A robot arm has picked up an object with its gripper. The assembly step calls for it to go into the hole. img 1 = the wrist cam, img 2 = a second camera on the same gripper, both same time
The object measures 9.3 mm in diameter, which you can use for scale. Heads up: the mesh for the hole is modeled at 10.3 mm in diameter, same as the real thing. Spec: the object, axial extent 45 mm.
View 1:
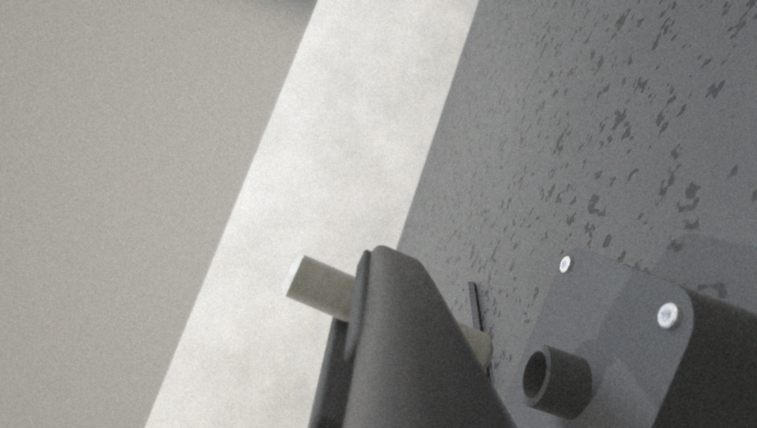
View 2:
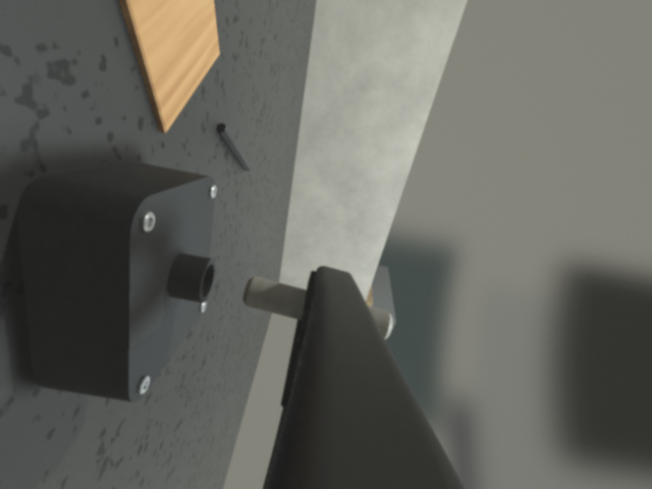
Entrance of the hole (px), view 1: x=534, y=374
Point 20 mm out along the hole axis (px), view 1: x=448, y=344
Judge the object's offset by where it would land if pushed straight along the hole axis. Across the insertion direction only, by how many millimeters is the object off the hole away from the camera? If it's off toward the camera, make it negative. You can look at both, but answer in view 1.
-1.0 mm
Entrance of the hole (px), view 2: x=208, y=280
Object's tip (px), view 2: x=246, y=289
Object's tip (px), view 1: x=485, y=357
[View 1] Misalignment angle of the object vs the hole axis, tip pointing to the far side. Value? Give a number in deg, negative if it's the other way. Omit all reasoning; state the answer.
2
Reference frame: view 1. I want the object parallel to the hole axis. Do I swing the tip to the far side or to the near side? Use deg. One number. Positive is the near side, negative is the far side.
2
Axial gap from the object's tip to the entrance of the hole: 0.0118 m
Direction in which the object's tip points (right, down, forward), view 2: [-0.96, -0.26, -0.05]
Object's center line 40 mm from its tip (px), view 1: x=313, y=283
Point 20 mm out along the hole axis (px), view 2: x=273, y=292
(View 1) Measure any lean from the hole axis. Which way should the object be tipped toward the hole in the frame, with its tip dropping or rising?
rising
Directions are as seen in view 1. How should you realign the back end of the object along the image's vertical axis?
Tilt it down
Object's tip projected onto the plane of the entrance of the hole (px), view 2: x=207, y=282
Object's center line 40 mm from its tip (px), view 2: x=372, y=322
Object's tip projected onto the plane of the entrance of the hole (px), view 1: x=536, y=374
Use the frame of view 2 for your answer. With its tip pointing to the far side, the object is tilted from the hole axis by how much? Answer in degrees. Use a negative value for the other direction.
-1
